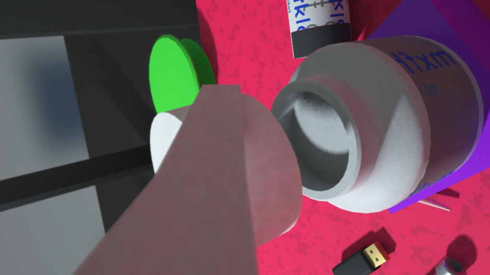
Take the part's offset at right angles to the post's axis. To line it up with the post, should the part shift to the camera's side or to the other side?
the camera's side
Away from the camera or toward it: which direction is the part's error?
Away from the camera.
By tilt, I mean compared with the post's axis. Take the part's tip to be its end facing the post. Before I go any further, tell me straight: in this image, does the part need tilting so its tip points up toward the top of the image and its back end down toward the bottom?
No
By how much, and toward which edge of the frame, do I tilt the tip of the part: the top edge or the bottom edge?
3° toward the bottom edge
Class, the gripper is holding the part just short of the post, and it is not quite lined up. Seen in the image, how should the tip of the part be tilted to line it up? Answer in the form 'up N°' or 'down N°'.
down 3°
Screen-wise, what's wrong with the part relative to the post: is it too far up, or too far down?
It's too far down on the screen.
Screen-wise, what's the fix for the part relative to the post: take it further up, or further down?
Take it further up on the screen.
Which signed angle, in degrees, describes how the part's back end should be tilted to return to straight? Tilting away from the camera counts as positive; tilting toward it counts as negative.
-4°
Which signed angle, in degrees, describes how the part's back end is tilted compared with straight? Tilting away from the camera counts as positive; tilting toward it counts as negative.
+4°
